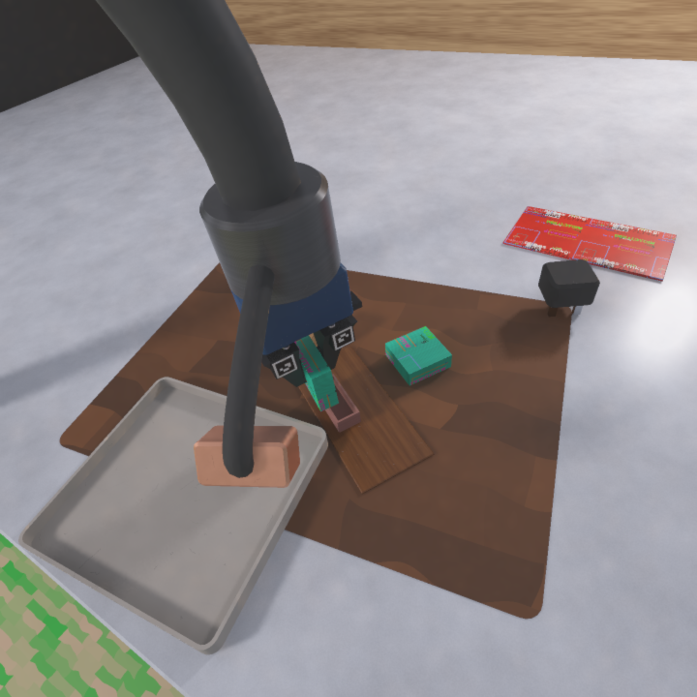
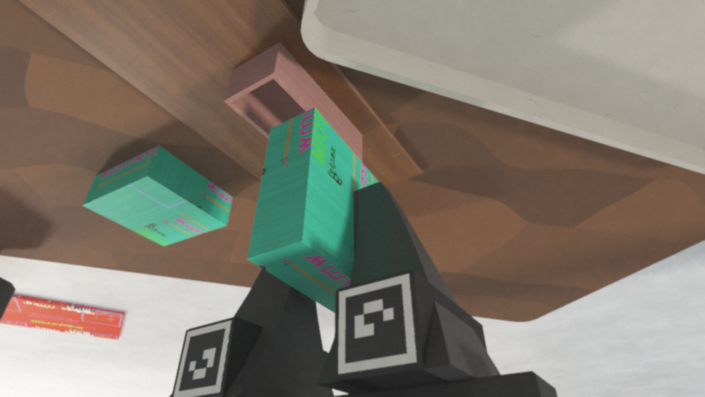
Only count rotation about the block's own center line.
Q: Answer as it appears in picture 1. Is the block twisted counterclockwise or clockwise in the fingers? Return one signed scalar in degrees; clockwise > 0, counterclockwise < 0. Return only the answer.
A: 2

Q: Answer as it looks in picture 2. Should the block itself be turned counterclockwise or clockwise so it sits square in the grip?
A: counterclockwise

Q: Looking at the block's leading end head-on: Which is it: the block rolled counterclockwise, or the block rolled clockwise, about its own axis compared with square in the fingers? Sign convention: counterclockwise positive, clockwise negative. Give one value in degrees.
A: 2
